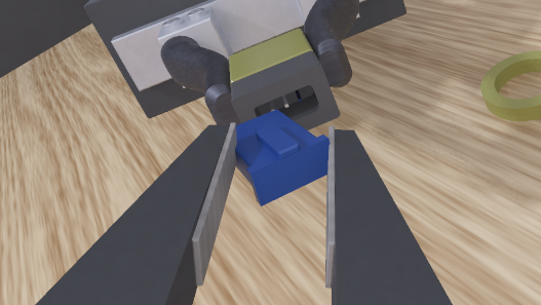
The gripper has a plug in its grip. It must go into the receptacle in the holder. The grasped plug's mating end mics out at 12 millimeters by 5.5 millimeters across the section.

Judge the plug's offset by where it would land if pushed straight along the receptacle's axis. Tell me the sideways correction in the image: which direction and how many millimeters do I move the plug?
Right, 8 mm
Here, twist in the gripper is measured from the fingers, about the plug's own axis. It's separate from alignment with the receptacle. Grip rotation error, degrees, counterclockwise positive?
+18°
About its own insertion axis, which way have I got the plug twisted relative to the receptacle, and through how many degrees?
Clockwise, through 8 degrees.
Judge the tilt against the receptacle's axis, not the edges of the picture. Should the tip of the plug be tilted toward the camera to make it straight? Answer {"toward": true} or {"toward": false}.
{"toward": true}
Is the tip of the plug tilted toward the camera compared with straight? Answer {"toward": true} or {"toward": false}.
{"toward": false}
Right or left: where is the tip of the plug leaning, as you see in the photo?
left
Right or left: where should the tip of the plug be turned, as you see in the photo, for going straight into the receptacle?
right
